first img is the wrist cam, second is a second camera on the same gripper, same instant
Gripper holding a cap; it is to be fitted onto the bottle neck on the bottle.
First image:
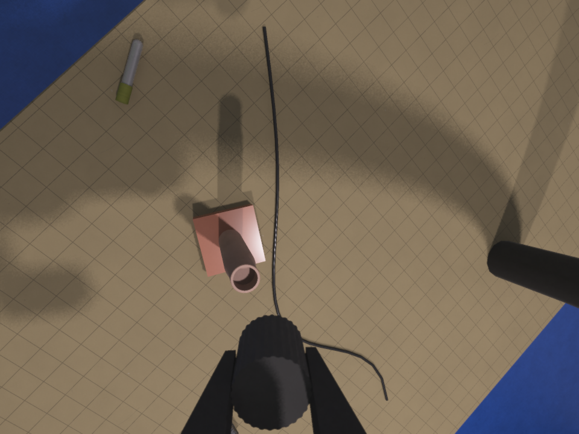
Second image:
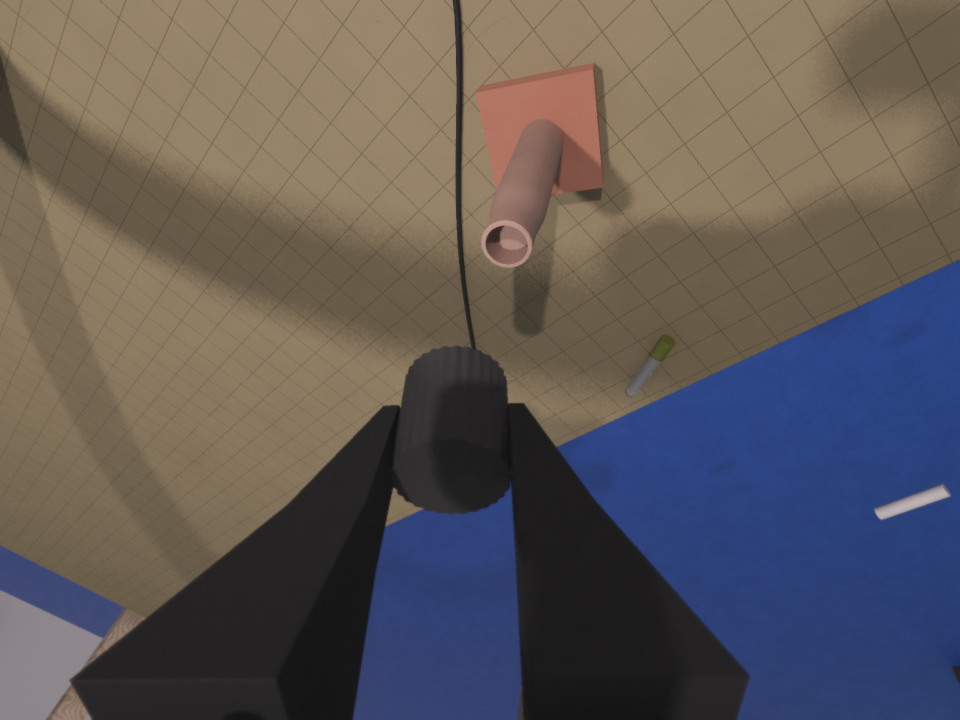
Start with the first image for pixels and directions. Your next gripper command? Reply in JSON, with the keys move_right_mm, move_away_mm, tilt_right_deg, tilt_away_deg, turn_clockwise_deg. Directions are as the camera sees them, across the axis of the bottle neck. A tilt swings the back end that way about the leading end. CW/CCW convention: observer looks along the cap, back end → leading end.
{"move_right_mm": 0.2, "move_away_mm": -1.5, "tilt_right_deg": 11, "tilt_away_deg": 4, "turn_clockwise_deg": 0}
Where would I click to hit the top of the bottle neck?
(245, 278)
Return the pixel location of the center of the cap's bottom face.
(270, 344)
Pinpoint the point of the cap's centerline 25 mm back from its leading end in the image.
(271, 387)
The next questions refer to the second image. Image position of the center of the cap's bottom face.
(456, 385)
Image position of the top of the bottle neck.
(506, 245)
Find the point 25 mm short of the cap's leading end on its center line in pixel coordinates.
(451, 468)
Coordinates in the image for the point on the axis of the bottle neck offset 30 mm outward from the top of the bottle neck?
(490, 292)
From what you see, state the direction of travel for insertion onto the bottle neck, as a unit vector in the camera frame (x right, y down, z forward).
[0.20, -0.64, 0.75]
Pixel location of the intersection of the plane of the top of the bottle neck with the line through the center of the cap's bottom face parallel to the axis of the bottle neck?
(505, 241)
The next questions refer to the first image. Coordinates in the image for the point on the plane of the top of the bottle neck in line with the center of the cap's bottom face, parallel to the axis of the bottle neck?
(246, 281)
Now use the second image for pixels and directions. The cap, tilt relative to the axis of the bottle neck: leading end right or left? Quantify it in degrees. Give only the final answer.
left, 11 degrees
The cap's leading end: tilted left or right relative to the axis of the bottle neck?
left
